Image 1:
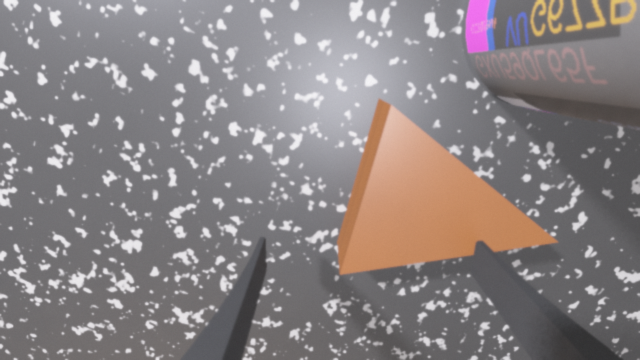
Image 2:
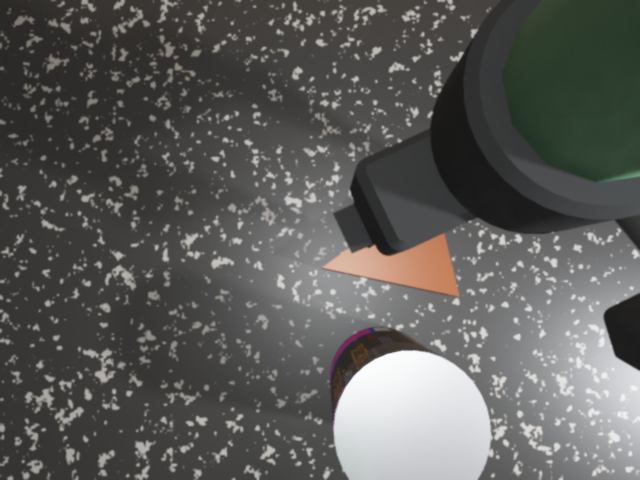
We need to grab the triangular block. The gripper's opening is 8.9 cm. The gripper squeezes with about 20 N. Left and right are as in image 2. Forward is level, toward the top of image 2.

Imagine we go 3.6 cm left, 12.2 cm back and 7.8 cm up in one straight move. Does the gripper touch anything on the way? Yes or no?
Yes
